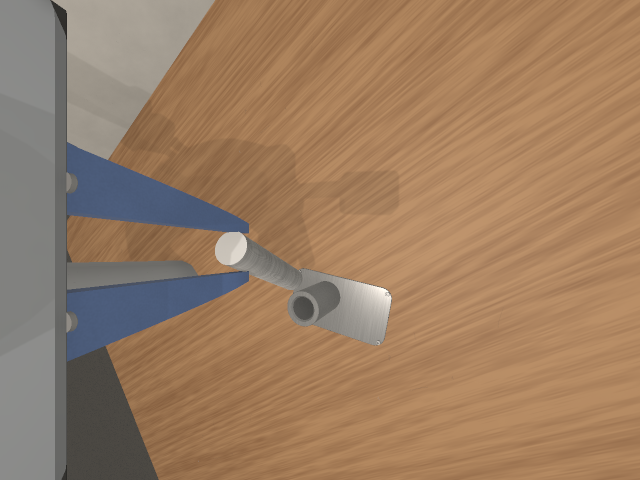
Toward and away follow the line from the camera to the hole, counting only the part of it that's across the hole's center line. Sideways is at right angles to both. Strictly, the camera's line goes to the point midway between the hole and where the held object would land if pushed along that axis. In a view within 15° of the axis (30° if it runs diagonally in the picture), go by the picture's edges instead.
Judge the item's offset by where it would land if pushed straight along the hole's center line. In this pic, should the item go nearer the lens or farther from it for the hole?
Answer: Farther

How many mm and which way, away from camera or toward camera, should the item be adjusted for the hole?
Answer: 13.0 mm away from the camera.

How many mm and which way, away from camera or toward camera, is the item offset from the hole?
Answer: 13.0 mm toward the camera.

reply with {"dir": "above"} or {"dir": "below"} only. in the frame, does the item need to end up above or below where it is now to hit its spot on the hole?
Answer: {"dir": "below"}

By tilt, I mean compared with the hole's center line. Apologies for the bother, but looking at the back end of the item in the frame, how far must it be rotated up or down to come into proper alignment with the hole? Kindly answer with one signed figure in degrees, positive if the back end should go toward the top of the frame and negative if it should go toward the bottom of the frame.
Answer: -14°

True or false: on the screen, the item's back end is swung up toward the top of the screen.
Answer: True

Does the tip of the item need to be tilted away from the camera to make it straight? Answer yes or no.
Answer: no
